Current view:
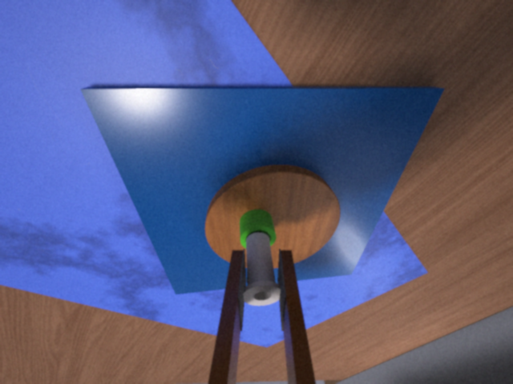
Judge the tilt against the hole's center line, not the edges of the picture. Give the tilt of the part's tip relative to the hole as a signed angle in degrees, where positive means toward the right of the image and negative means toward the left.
+2.4°
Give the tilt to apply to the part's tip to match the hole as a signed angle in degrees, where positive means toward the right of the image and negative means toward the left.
-2.4°
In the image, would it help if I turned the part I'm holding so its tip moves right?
No
